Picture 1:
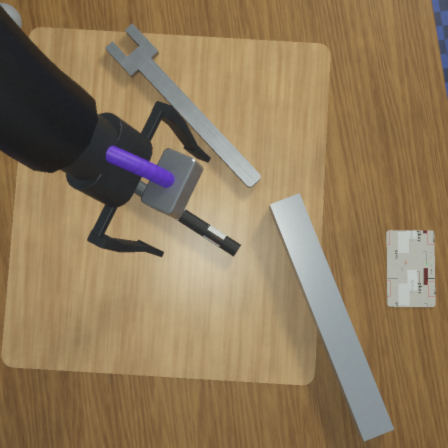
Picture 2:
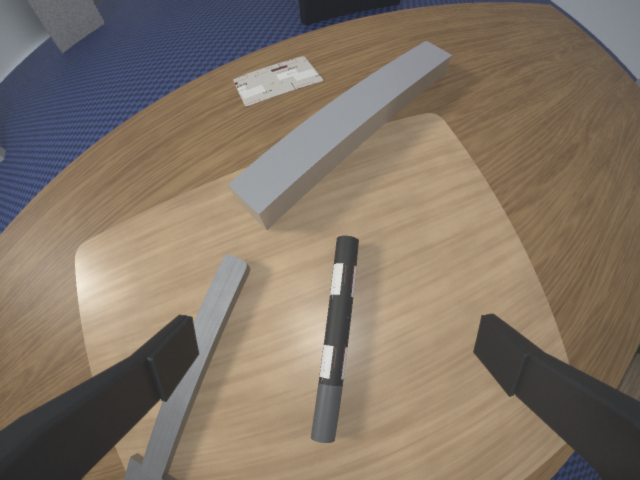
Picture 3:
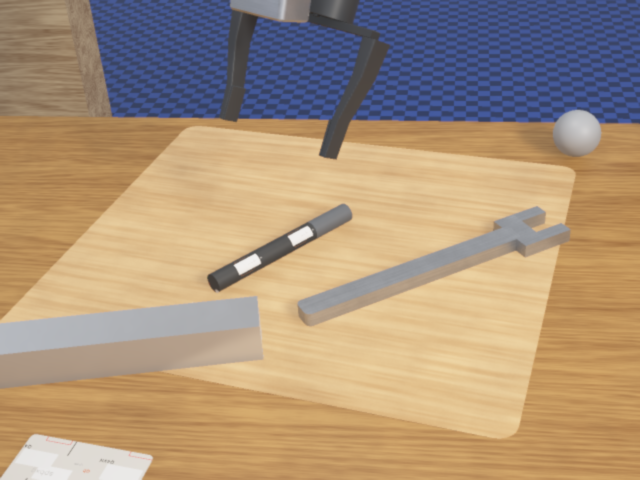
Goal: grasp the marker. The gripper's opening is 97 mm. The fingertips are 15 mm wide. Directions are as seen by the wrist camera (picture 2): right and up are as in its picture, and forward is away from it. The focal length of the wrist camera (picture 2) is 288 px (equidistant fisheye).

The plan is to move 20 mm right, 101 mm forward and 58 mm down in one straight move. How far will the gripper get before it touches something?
About 108 mm

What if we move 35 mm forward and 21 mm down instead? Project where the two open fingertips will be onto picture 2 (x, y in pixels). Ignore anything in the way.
(230, 353) and (435, 352)

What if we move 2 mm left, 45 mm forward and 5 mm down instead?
(230, 316) and (427, 316)
